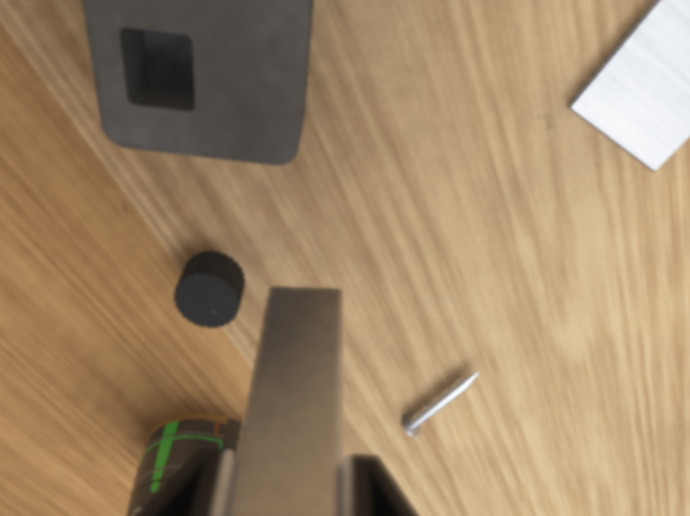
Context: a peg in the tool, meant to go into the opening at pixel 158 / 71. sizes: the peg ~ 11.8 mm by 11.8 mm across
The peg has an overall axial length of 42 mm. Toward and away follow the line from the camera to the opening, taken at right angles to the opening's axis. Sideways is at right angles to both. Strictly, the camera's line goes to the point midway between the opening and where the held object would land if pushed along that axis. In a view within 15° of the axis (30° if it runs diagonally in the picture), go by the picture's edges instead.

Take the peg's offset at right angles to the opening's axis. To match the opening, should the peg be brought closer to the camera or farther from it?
Closer

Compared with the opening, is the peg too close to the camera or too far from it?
Too far

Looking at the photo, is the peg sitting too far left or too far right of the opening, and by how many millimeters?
Too far right, 36.3 mm

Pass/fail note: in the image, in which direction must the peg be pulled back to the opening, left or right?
Left

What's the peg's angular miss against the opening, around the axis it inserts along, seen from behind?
5 degrees counterclockwise

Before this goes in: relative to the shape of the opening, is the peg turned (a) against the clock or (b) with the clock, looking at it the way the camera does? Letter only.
a

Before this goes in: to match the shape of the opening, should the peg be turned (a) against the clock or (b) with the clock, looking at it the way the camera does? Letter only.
b
